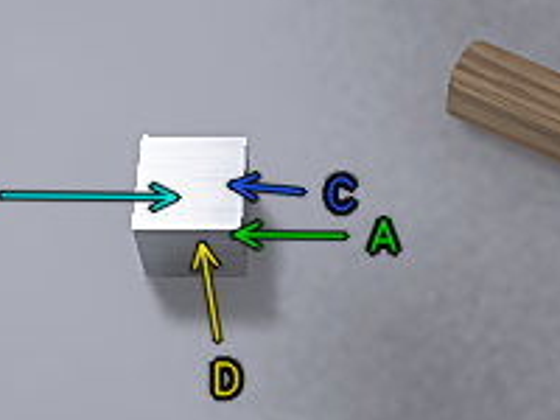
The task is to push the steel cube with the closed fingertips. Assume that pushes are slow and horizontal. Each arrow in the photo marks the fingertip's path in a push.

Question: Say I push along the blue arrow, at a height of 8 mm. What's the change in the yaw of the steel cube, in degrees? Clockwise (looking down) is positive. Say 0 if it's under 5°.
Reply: -24
